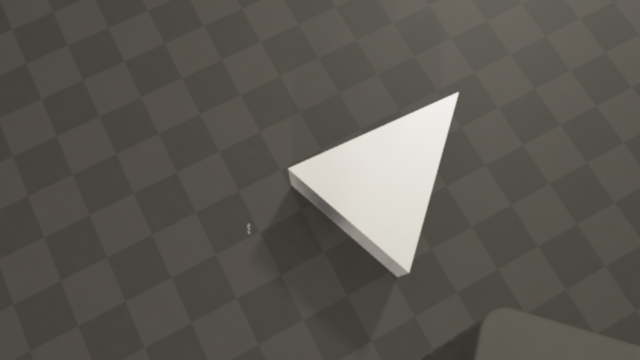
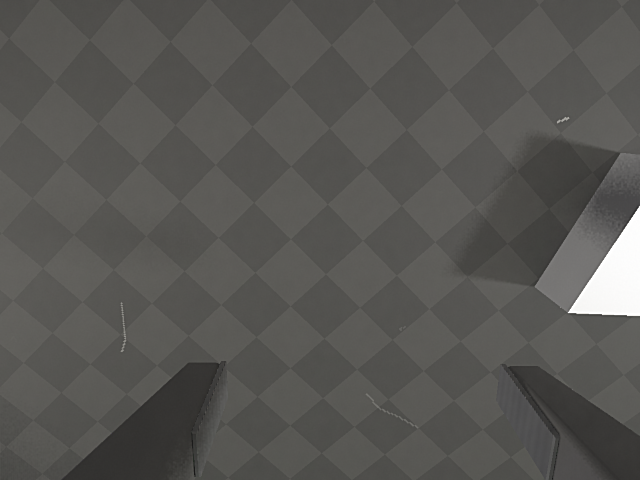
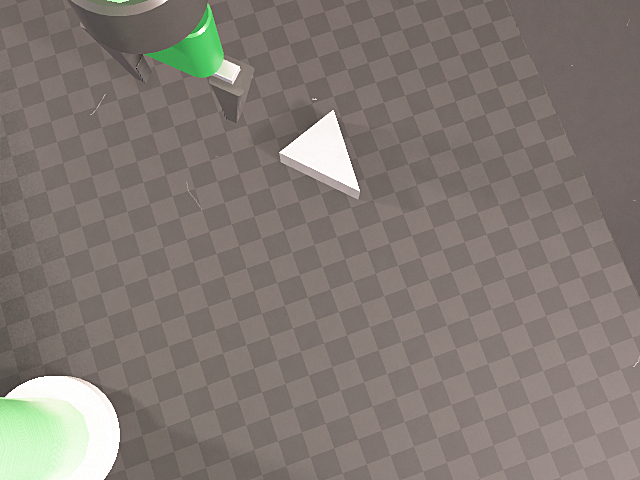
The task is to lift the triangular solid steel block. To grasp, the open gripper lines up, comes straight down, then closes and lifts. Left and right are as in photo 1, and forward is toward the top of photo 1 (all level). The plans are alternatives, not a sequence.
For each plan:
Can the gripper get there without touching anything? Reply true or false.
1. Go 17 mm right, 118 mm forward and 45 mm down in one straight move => false
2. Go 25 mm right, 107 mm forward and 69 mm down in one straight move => false
